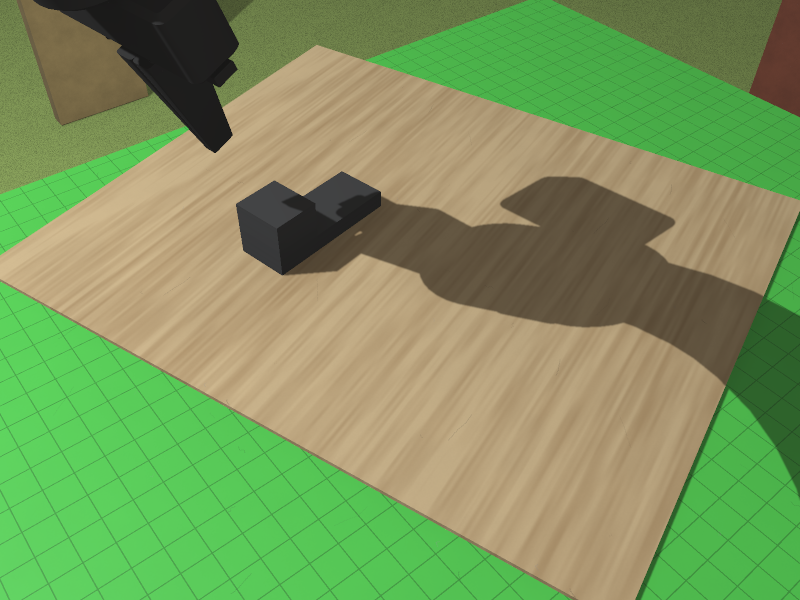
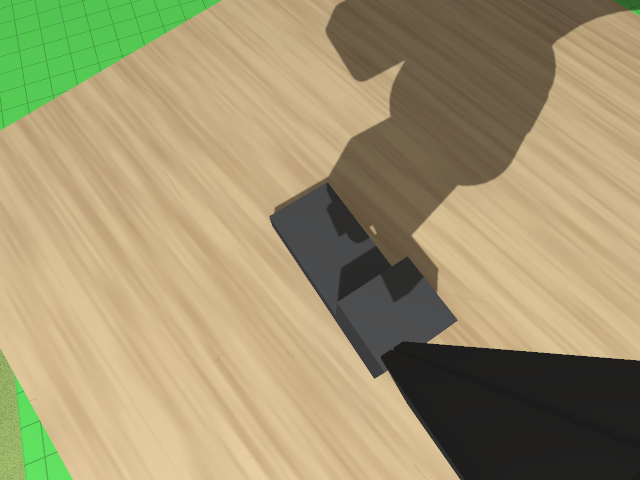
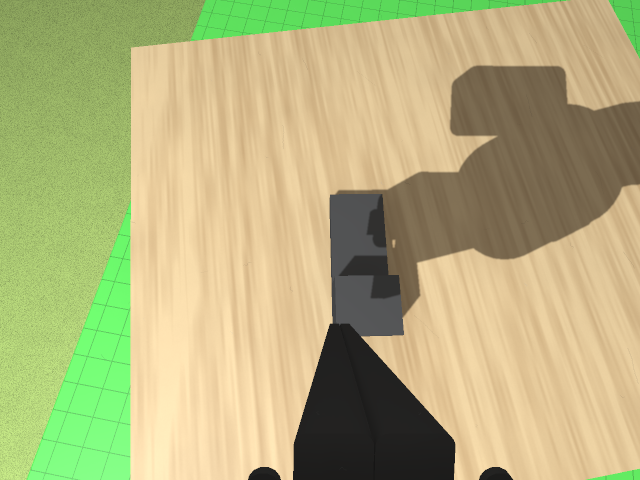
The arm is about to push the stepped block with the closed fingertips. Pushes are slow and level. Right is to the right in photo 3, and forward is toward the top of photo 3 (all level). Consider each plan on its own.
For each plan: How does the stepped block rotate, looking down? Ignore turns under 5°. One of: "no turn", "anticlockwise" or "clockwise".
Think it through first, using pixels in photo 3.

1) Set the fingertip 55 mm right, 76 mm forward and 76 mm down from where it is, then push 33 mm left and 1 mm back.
Center of mass: (361, 279)
Path: (409, 223) to (361, 224)
Looking along the push, its line passes 40 mm right of the center of mass.
Pushing on the right turns it counterclockwise.
Answer: anticlockwise

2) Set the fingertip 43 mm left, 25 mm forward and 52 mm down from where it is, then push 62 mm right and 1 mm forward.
Center of mass: (361, 279)
Path: (255, 293) to (365, 291)
Looking along the push, its line passes 9 mm right of the center of mass.
Pushing on the right turns it counterclockwise.
Answer: anticlockwise

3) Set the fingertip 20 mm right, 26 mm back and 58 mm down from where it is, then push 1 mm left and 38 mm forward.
Center of mass: (361, 279)
Path: (369, 390) to (365, 317)
The line of the push goes through the center of mass.
That leaves almost no lever to turn it.
Answer: no turn

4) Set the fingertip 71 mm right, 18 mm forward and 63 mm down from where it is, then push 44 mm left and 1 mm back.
Center of mass: (361, 279)
Path: (450, 309) to (375, 310)
Looking along the push, its line passes 19 mm left of the center of mass.
Pushing on the left turns it clockwise.
Answer: clockwise

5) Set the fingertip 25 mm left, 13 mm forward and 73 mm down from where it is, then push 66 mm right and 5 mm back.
Center of mass: (361, 279)
Path: (289, 319) to (397, 326)
Looking along the push, its line passes 26 mm right of the center of mass.
Pushing on the right turns it counterclockwise.
Answer: anticlockwise

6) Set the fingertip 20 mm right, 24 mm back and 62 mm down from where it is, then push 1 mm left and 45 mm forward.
Center of mass: (361, 279)
Path: (367, 386) to (362, 303)
The line of the push goes through the center of mass.
That leaves almost no lever to turn it.
Answer: no turn

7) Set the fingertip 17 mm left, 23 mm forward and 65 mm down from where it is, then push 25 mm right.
Center of mass: (361, 279)
Path: (302, 299) to (344, 299)
Looking along the push, its line passes 12 mm right of the center of mass.
Pushing on the right turns it counterclockwise.
Answer: anticlockwise
